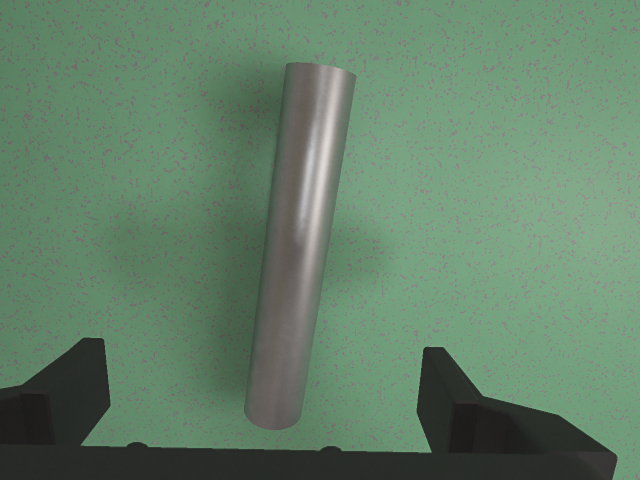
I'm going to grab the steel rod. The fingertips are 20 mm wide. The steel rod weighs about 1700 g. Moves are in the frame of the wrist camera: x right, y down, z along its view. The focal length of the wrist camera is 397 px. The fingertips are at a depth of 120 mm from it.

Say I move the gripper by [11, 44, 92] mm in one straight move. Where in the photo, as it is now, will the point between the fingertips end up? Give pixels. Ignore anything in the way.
[310, 399]

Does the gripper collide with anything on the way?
No

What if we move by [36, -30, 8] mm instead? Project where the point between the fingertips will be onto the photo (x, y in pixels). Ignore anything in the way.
[379, 276]

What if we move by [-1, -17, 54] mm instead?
[280, 295]

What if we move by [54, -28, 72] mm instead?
[397, 268]

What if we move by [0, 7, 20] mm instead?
[273, 377]

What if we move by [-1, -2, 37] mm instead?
[275, 339]

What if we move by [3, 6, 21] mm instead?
[282, 372]
